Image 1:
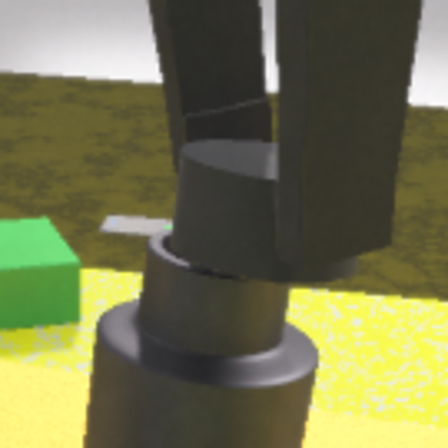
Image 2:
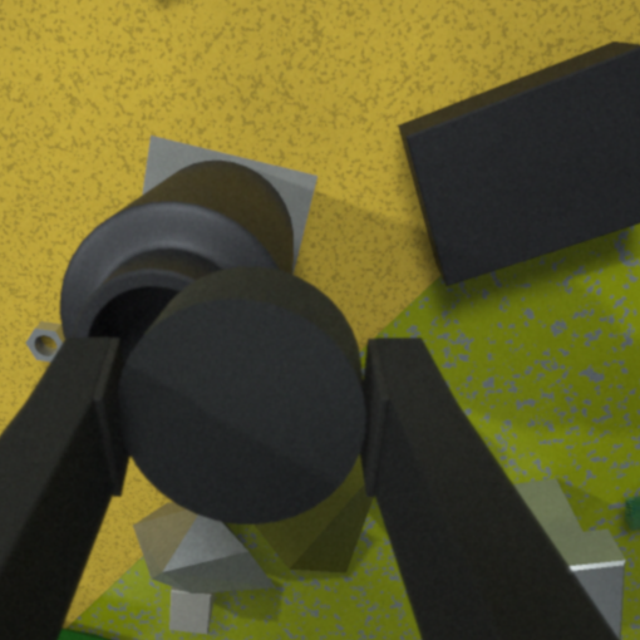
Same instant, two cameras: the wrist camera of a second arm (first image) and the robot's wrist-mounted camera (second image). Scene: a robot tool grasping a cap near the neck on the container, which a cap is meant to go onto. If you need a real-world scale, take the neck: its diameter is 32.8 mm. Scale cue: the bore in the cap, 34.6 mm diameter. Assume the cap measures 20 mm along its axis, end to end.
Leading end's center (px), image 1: [263, 255]
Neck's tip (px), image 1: [221, 250]
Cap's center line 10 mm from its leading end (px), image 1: [270, 207]
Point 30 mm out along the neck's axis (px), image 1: [242, 116]
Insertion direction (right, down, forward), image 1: [-0.17, 0.94, 0.30]
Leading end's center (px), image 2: [253, 371]
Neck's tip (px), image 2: [157, 356]
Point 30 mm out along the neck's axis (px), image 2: [119, 428]
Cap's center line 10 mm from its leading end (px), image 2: [247, 394]
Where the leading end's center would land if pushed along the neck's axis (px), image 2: [255, 360]
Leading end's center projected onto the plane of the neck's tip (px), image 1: [259, 281]
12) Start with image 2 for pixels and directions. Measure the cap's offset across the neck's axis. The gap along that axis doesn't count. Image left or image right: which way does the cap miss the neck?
Image right
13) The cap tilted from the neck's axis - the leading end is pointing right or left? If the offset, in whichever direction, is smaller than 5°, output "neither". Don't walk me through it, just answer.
neither
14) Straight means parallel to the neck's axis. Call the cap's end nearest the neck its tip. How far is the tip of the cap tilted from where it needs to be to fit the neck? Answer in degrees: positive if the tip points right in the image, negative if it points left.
+3°
